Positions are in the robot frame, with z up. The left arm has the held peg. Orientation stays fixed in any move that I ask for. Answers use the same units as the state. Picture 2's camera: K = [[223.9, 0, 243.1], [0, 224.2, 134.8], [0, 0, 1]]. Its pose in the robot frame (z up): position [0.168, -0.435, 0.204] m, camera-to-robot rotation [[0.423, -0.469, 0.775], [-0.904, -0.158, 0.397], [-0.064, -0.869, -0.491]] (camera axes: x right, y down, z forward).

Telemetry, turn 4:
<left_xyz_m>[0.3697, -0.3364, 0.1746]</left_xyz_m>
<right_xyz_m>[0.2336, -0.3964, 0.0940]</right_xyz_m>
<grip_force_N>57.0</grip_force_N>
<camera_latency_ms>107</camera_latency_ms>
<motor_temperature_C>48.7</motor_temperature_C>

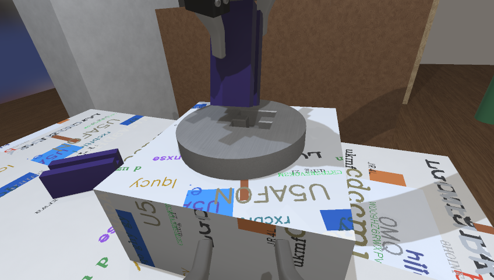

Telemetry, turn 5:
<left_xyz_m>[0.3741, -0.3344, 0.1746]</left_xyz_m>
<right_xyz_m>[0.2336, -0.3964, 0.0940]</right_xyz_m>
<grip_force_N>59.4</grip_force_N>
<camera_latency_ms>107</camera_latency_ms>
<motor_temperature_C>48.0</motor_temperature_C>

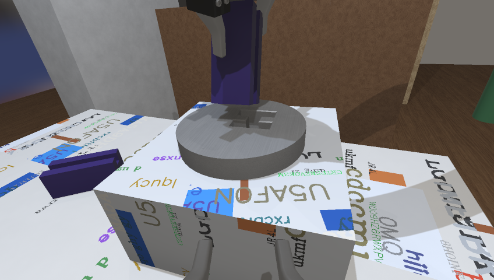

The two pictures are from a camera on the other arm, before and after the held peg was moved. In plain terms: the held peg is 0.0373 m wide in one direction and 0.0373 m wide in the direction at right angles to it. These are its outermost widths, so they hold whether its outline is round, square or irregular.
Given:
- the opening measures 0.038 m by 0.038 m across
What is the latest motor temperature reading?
48.0 C
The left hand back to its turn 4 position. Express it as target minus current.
[-0.0044, -0.0020, 0.0000]
